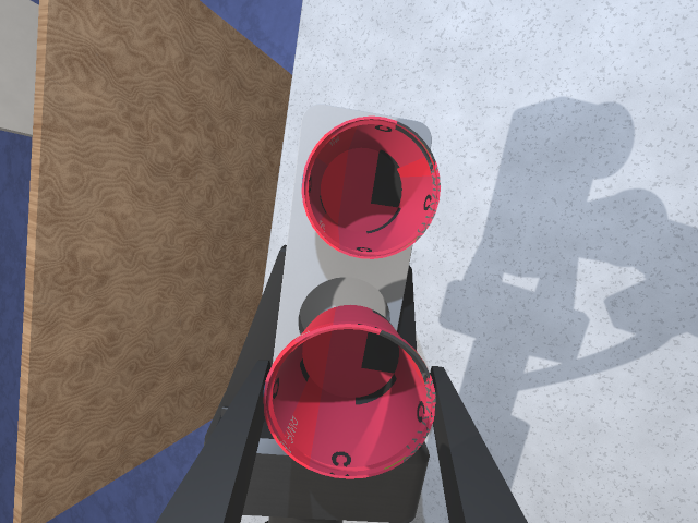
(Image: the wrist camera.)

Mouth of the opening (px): (344, 321)
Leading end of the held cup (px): (350, 353)
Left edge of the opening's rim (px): (299, 330)
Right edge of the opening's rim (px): (389, 312)
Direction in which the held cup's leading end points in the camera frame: [0.02, -0.20, 0.98]
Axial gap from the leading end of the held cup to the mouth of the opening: 24 mm
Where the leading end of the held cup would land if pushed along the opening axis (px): (346, 330)
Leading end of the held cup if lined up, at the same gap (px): (348, 343)

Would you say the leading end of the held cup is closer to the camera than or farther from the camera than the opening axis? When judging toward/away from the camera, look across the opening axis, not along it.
Farther

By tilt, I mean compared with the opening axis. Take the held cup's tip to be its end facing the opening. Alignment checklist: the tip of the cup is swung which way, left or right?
right

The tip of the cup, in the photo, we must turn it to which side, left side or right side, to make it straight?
left
